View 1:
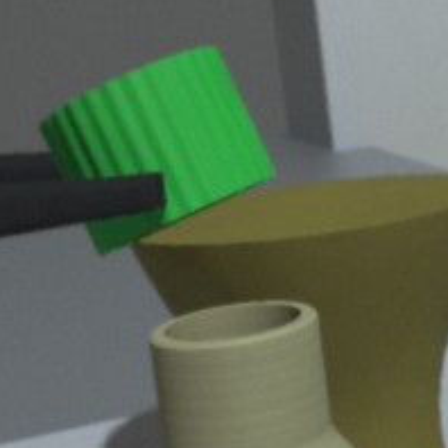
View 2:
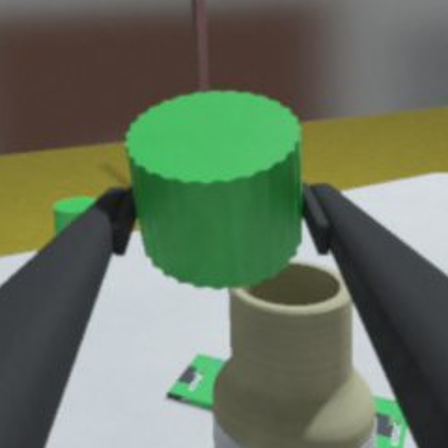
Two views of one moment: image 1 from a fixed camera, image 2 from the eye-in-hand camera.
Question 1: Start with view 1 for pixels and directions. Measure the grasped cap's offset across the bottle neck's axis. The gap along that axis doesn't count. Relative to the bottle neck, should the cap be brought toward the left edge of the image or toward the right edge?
It should be brought toward the right edge.

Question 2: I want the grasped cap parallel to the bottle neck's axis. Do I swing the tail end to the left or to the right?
Right

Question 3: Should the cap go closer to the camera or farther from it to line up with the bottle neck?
Closer

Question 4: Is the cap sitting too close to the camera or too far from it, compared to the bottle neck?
Too far

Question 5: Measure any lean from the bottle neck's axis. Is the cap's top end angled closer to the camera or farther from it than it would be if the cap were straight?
It's angled farther from the camera.

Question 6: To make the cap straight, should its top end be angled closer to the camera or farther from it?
It should be angled closer to the camera.
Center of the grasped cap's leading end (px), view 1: (189, 215)
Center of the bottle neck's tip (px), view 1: (233, 321)
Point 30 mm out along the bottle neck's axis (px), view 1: (208, 138)
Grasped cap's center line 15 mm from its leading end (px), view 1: (152, 136)
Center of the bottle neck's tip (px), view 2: (288, 282)
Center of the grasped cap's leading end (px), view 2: (220, 231)
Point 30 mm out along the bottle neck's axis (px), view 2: (286, 152)
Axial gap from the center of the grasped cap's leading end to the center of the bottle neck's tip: 15.8 mm
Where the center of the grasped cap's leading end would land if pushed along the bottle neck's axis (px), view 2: (222, 302)
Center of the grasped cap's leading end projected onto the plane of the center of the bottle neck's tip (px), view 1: (201, 304)
